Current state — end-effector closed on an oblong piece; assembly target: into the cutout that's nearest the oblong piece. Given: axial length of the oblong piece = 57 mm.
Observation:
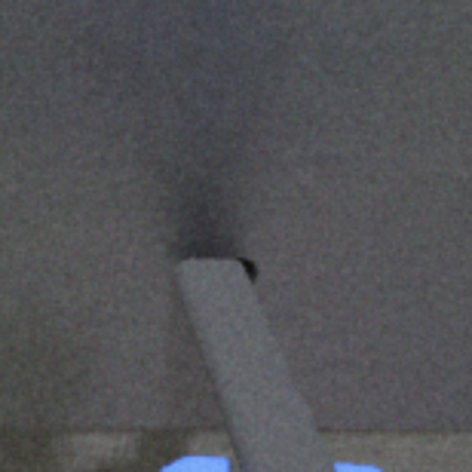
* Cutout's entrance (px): (216, 276)
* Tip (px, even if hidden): (207, 272)
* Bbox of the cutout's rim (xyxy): [176, 258, 257, 294]
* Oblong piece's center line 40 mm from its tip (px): (275, 439)
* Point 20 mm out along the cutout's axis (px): (233, 370)
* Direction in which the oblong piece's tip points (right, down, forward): [-0.11, -0.61, 0.78]
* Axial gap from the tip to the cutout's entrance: 1.5 mm
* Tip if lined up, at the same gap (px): (217, 283)
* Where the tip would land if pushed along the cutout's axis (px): (206, 265)
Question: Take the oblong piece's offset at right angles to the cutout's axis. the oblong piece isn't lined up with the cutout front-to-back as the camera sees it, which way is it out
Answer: forward, toward the camera
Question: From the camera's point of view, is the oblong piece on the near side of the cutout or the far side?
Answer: The near side.
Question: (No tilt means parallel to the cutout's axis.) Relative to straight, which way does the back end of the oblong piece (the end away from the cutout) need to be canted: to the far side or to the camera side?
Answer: Far side
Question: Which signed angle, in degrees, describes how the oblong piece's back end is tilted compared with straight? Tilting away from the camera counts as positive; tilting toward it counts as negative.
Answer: -7°
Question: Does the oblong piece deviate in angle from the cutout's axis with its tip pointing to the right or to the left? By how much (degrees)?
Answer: Left, 6 deg
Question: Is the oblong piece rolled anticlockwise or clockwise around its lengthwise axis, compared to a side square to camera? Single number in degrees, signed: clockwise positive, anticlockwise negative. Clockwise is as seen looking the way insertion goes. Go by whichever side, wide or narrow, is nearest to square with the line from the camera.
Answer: 25
